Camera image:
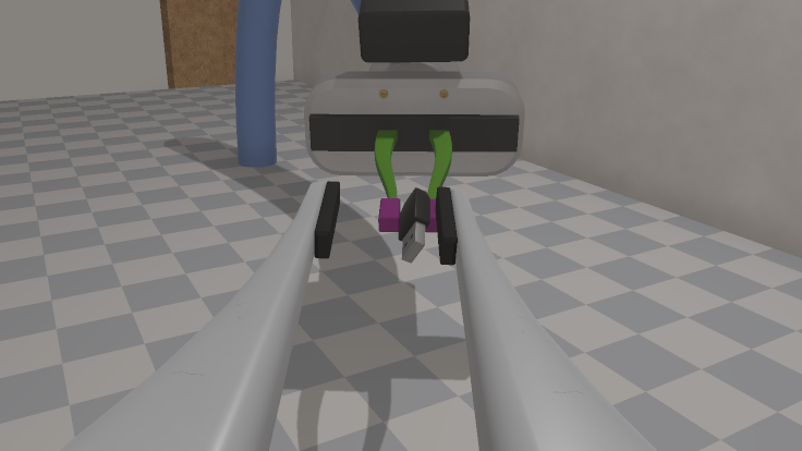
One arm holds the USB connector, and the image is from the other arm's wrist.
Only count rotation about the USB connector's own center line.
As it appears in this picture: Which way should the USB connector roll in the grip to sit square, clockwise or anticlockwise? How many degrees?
27° anticlockwise

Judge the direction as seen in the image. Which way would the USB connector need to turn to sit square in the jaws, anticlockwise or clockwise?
anticlockwise

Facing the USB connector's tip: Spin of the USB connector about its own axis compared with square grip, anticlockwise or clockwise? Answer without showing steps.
clockwise

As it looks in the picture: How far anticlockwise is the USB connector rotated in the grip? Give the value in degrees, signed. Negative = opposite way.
-27
